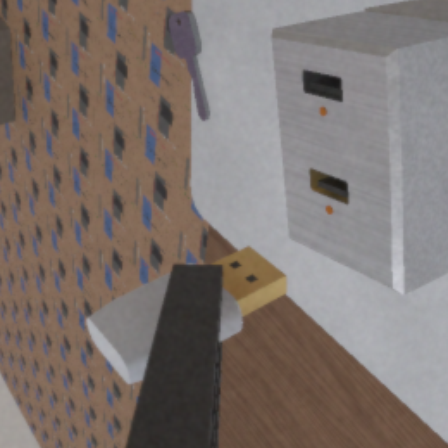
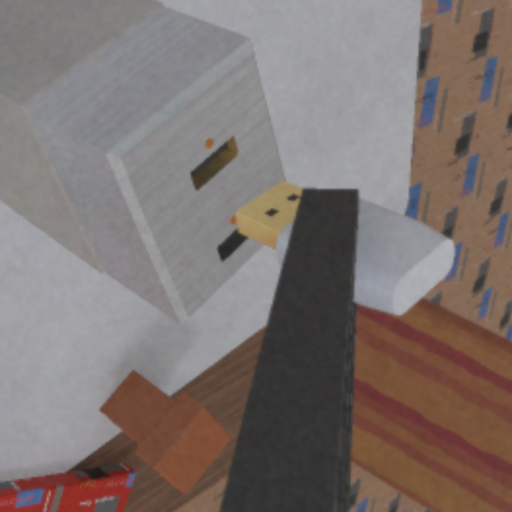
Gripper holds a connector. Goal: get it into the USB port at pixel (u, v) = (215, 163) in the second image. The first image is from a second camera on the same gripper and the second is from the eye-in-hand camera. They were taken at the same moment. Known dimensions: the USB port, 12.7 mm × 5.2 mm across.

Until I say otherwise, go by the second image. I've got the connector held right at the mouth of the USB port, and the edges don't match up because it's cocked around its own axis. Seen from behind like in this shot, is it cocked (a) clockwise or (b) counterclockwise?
a
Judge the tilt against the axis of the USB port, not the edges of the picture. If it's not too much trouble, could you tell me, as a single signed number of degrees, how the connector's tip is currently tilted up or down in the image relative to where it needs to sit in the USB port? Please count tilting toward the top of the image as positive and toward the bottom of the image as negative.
-2.9°
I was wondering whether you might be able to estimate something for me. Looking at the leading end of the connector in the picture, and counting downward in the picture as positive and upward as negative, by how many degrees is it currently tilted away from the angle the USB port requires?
+2.9°
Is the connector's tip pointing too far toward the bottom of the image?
Yes
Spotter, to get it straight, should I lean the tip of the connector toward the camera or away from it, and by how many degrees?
Toward the camera, 4.5°
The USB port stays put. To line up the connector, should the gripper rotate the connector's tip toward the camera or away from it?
Rotate the tip 4.5° toward the camera.
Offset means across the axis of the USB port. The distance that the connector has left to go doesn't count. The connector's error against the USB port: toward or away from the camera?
Toward
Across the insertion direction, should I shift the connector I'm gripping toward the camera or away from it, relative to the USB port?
I should shift it away from the camera.
